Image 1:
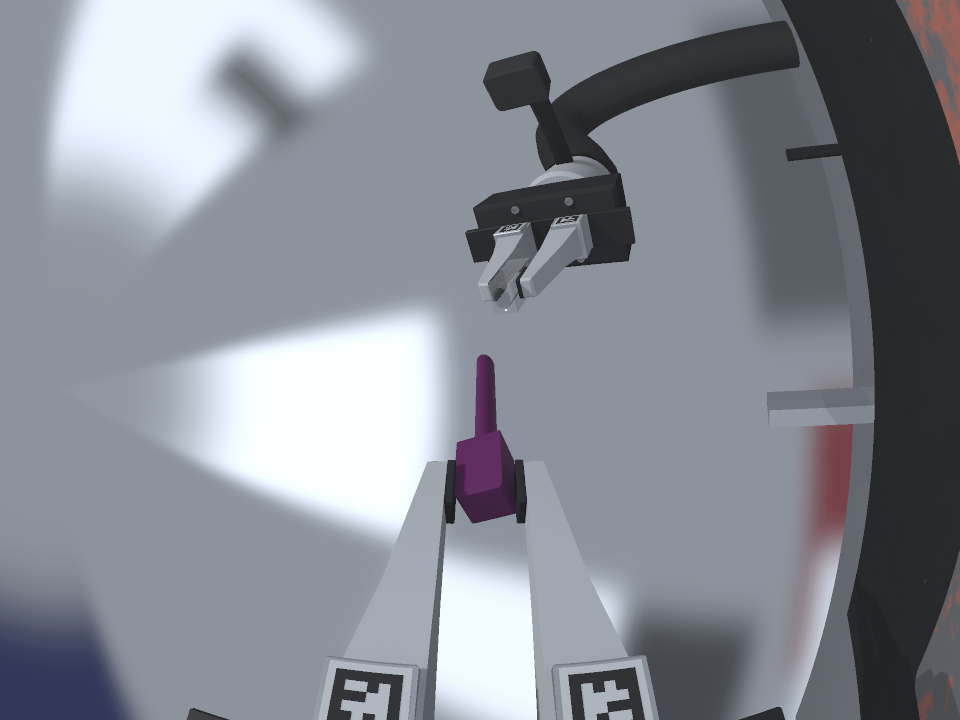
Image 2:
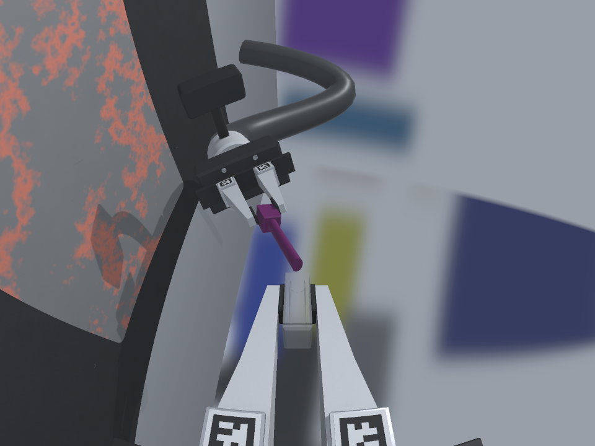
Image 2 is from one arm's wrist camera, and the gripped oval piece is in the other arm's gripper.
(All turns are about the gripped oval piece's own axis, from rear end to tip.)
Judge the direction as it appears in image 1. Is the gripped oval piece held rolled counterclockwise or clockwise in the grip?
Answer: counterclockwise
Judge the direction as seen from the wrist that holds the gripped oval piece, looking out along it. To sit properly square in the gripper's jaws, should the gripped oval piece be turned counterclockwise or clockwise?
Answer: clockwise
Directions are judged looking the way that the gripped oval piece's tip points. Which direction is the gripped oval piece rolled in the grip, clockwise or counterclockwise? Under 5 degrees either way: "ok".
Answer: counterclockwise
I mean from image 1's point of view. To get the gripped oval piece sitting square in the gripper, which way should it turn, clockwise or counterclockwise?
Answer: clockwise
